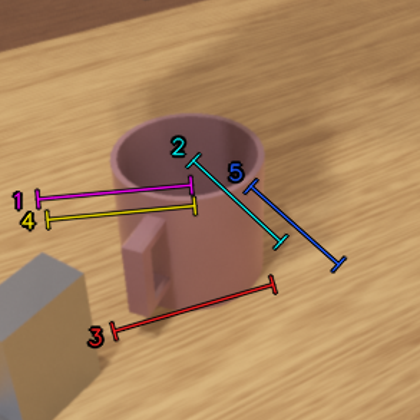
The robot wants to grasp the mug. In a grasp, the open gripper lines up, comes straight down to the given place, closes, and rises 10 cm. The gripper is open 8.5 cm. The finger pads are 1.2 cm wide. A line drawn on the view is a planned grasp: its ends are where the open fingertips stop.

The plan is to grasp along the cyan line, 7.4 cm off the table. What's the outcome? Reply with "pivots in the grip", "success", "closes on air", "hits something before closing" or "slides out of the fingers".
success
